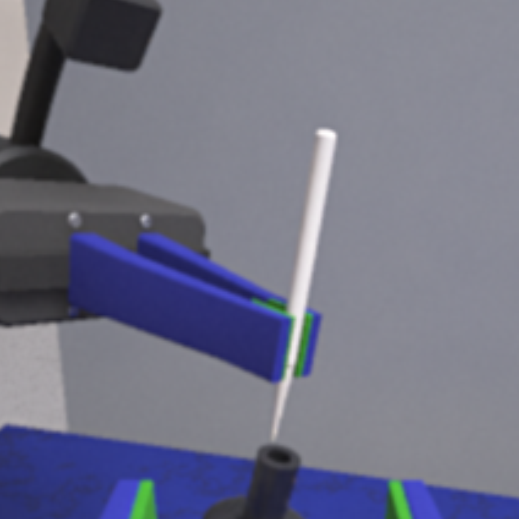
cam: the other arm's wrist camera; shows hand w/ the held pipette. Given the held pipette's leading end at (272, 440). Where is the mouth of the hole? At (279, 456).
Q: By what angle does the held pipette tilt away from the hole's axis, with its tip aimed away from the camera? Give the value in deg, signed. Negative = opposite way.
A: -4

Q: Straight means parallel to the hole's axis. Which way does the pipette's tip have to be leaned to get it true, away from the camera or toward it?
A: Away

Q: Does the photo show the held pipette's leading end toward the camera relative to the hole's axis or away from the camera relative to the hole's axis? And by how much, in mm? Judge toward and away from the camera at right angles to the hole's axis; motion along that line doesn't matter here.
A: away, 5.9 mm

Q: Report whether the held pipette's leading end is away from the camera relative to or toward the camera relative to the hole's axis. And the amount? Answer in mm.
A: away, 5.9 mm

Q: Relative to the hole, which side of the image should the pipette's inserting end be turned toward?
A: Left

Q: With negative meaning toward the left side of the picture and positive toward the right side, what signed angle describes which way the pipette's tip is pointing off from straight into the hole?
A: +4°
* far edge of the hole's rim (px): (280, 450)
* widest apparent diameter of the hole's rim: 25 px
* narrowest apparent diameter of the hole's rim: 13 px
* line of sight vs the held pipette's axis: 65 deg
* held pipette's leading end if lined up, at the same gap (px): (280, 451)
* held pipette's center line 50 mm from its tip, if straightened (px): (306, 307)
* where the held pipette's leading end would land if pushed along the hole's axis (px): (270, 445)
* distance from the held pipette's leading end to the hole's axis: 7.0 mm
